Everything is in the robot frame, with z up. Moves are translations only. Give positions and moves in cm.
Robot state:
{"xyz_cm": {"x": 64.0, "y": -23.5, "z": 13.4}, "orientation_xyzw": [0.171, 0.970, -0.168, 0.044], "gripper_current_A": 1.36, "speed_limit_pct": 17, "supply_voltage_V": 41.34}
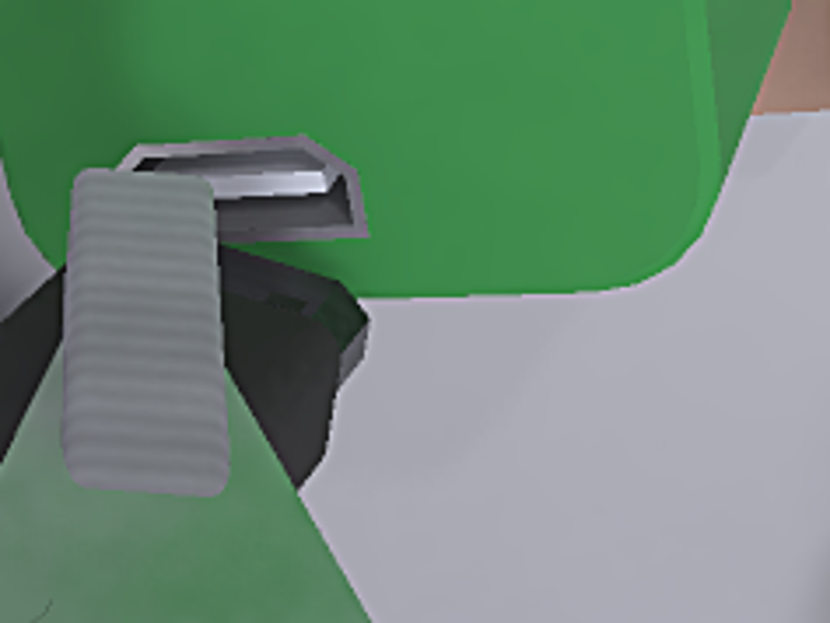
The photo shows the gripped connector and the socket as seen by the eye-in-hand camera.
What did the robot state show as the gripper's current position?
{"x": 64.0, "y": -23.5, "z": 13.4}
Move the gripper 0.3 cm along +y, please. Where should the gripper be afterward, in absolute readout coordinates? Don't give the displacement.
{"x": 64.0, "y": -23.2, "z": 13.4}
